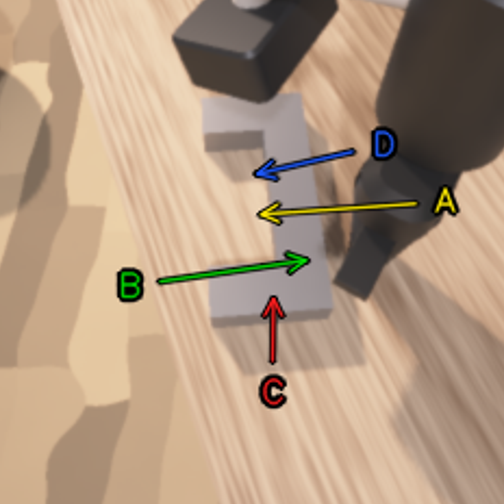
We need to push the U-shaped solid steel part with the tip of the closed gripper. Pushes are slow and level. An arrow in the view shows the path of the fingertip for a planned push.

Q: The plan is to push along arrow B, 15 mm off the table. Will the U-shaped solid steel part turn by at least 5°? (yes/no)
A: yes
